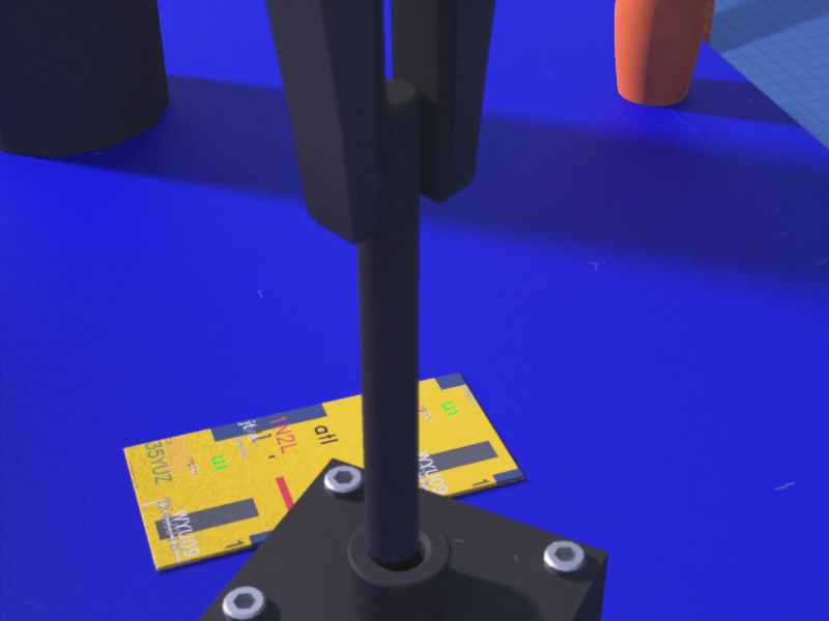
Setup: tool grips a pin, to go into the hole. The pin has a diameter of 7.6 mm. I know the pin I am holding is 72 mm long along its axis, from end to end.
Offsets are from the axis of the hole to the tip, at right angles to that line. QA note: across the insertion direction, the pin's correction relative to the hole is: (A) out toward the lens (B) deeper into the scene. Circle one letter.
B
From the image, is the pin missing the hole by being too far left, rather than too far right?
Yes
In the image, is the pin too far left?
Yes
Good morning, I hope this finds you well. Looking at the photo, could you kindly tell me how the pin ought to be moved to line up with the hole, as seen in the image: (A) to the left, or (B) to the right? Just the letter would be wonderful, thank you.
B
